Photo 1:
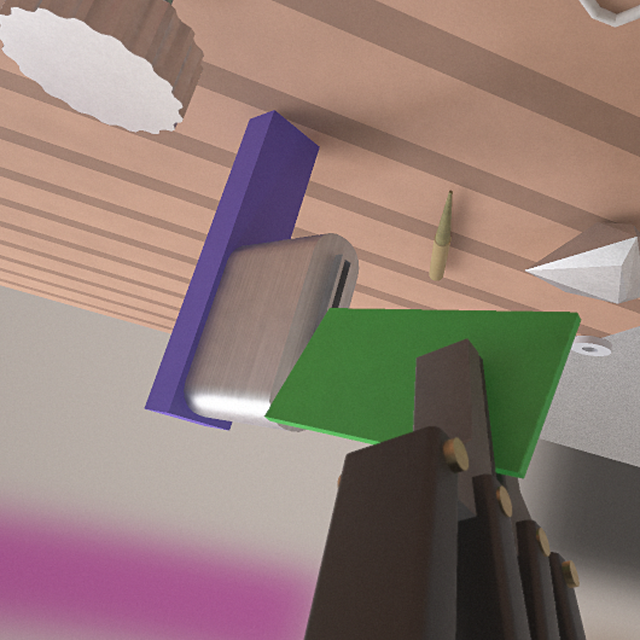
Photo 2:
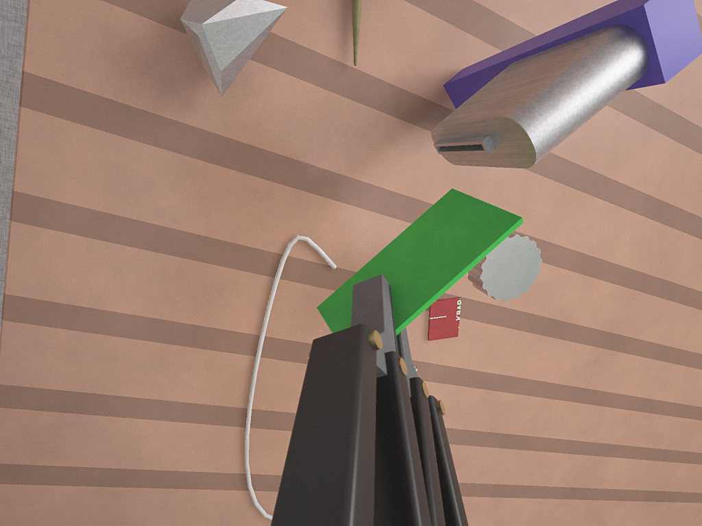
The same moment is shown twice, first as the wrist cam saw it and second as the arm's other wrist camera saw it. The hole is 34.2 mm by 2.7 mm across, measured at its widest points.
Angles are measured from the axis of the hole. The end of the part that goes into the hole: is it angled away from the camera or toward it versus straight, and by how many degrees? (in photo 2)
Away from the camera, 2°
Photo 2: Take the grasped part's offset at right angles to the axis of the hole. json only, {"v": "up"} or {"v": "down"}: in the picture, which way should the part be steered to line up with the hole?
{"v": "up"}
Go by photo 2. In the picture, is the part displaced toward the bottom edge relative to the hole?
Yes
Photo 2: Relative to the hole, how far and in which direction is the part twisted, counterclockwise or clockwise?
It's twisted 16° clockwise.
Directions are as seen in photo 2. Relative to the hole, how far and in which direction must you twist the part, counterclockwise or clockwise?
Twist it 16° counterclockwise.
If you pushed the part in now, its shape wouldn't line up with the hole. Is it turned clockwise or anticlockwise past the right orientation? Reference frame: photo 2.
It's turned clockwise past it.
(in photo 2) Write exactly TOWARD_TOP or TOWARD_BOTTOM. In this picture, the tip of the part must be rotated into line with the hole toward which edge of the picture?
TOWARD_BOTTOM
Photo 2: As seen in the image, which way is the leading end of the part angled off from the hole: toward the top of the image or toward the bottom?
top
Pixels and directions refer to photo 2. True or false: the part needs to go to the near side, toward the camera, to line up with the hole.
False
